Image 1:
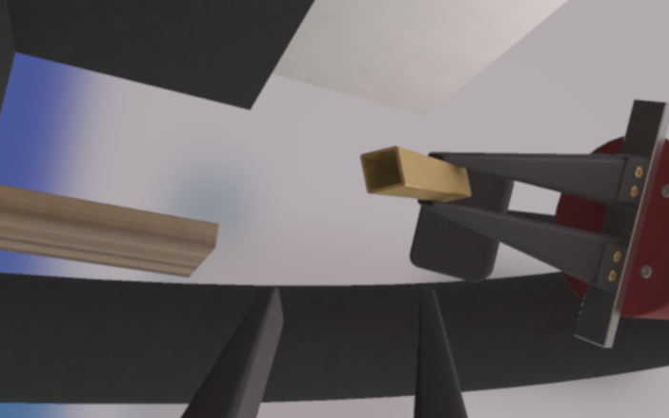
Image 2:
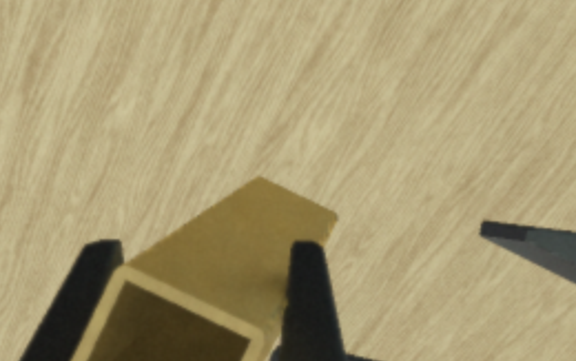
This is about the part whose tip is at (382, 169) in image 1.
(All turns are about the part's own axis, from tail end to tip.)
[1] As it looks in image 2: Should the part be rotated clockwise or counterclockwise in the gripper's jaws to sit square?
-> counterclockwise
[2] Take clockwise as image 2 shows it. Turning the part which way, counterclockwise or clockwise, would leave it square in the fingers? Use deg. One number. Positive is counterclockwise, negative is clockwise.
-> 25
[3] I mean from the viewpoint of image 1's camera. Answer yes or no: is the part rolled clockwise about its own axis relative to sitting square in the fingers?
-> no
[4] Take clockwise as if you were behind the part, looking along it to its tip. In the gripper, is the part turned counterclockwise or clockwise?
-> clockwise
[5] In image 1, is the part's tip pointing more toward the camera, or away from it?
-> toward
